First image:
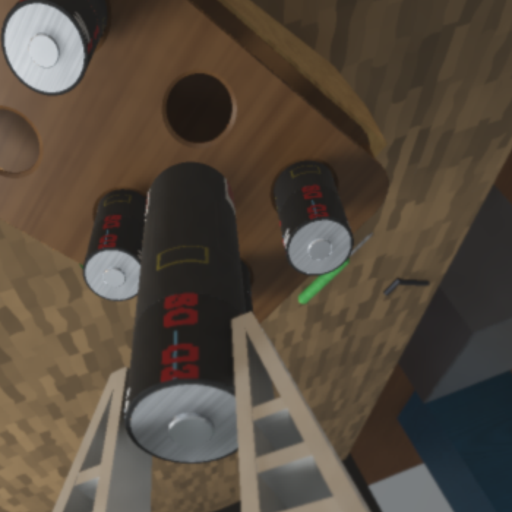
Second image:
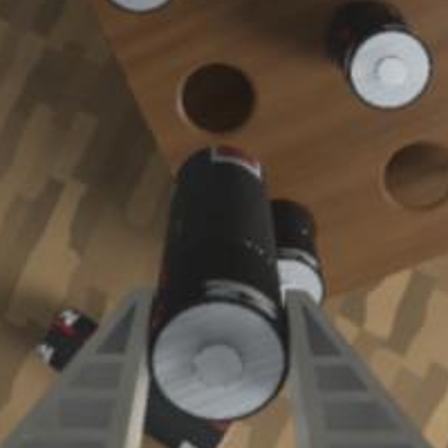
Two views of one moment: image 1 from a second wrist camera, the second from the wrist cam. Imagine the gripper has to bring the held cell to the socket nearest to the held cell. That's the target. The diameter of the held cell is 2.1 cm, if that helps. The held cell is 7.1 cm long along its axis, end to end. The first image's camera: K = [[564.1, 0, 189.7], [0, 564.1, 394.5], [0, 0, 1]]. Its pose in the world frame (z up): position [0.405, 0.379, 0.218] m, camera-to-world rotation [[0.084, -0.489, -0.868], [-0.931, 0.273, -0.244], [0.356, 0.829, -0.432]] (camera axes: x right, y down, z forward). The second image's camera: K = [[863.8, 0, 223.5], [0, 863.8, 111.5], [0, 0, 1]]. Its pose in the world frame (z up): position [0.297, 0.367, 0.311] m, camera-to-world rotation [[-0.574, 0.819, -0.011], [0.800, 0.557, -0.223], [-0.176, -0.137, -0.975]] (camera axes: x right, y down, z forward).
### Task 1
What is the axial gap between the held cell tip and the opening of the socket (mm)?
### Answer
65
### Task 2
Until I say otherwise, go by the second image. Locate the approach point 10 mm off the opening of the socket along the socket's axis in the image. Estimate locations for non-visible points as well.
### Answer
(217, 109)
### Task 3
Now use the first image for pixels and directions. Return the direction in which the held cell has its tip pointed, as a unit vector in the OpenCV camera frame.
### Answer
[0.00, -0.73, 0.68]
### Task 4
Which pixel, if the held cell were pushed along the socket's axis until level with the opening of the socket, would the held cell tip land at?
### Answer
(193, 106)
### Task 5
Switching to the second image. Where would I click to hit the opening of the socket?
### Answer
(217, 99)
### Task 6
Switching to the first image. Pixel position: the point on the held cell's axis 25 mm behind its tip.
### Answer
(190, 262)
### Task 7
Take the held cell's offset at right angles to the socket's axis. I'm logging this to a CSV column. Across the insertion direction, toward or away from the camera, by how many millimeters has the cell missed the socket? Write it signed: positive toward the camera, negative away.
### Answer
1
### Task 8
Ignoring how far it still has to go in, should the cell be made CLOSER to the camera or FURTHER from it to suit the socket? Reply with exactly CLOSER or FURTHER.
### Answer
FURTHER
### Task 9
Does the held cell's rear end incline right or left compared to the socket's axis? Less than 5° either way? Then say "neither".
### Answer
neither
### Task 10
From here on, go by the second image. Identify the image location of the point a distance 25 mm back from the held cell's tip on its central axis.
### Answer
(219, 235)
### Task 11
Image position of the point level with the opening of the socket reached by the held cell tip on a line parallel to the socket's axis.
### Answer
(220, 106)
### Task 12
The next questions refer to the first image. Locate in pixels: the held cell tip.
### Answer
(190, 203)
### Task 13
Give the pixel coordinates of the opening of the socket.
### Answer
(199, 110)
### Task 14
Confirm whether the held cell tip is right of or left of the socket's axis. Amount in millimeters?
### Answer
2 mm left
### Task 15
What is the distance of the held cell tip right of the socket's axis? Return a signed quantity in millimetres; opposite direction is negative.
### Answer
-2
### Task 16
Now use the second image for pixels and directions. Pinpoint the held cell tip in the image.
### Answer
(220, 189)
